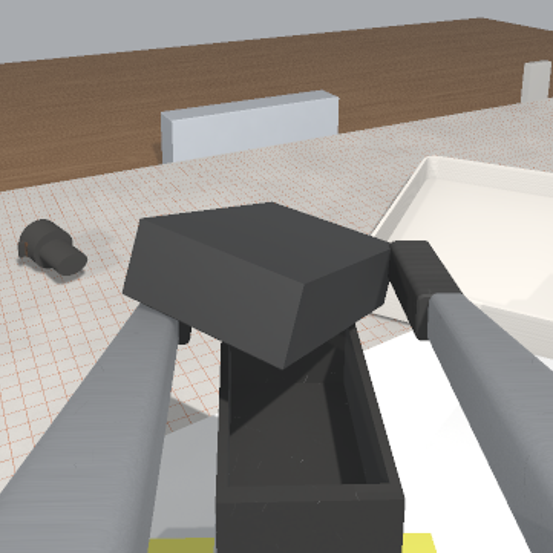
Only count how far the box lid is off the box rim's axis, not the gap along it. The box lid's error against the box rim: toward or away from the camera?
Away
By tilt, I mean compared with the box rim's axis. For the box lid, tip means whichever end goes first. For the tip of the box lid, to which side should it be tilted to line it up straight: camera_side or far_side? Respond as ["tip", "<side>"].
["tip", "far_side"]
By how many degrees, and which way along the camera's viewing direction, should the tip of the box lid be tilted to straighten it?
14° away from the camera
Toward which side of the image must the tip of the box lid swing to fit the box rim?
Right
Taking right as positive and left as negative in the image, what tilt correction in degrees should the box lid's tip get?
13°
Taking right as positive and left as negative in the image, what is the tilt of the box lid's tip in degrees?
-13°
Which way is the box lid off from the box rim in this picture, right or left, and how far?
Left, 6.6 mm
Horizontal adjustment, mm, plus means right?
6.6 mm
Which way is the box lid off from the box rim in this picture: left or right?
left
